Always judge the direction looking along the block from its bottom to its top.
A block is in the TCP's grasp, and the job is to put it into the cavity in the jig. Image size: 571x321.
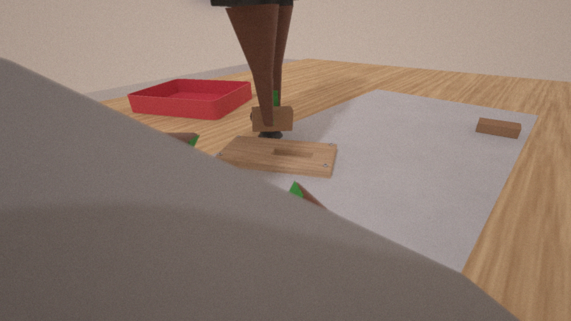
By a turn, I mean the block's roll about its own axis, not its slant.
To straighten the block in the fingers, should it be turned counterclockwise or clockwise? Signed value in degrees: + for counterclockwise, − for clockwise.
+24
